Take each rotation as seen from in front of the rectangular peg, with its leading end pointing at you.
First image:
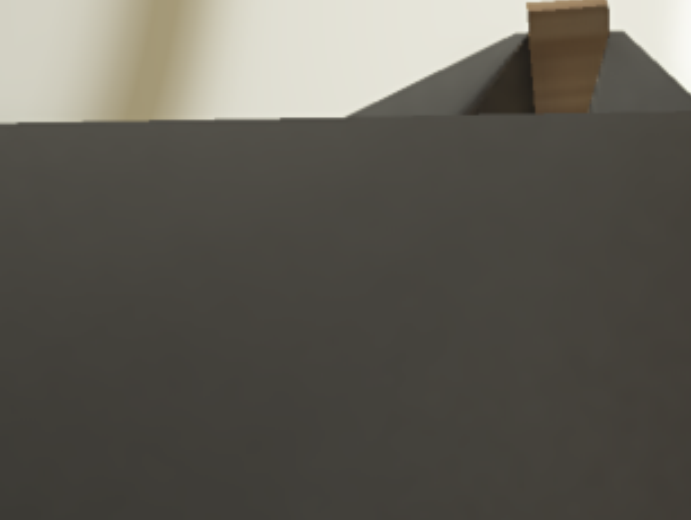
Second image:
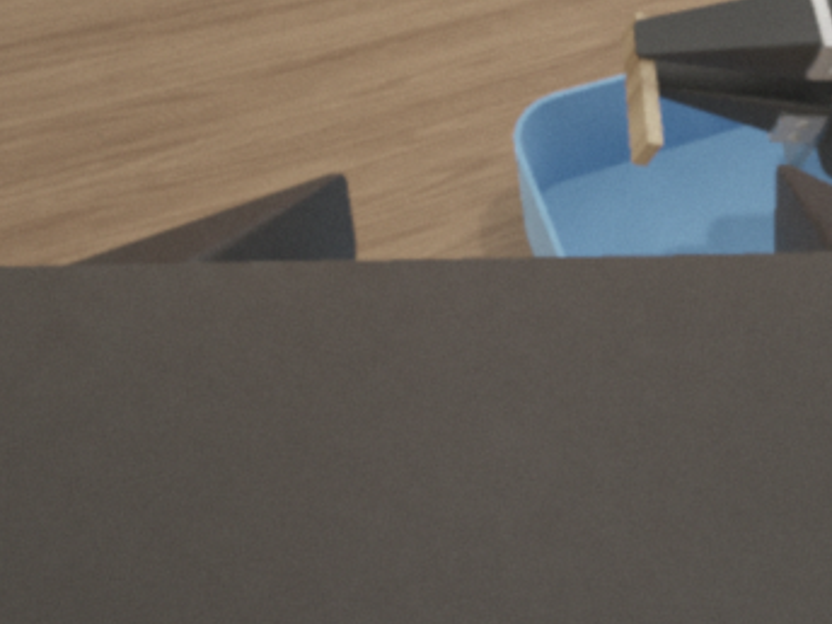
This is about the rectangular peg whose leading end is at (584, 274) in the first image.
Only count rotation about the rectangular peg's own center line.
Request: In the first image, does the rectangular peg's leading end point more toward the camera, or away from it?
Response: away
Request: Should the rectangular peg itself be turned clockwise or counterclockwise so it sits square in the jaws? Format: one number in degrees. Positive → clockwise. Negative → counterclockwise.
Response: -12
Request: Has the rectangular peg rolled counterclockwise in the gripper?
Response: no
